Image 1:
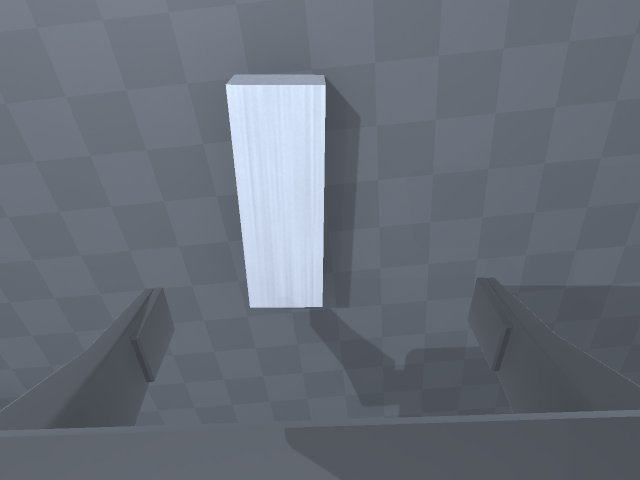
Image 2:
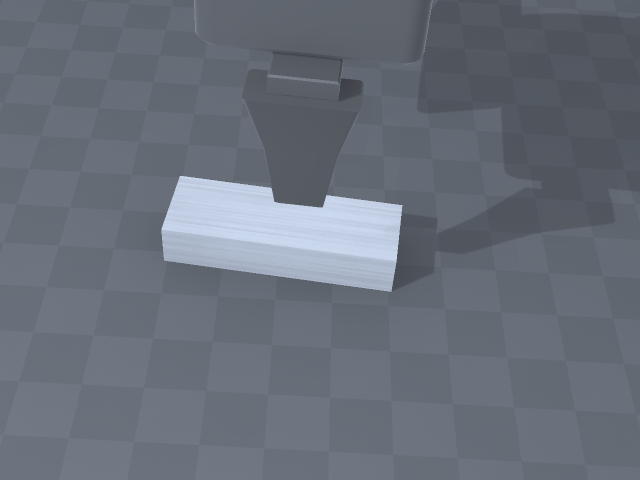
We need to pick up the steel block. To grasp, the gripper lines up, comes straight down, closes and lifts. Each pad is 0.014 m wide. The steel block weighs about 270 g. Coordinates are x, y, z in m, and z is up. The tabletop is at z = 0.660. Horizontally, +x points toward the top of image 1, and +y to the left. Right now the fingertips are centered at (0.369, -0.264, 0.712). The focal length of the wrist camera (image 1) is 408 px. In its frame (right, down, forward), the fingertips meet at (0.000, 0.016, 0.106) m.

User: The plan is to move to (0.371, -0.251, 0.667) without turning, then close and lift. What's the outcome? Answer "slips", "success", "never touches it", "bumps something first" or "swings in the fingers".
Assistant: success

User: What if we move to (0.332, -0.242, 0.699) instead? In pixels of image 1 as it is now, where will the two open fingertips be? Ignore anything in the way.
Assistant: (138, 367) and (371, 359)

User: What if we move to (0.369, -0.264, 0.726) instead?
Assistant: (152, 348) and (491, 337)
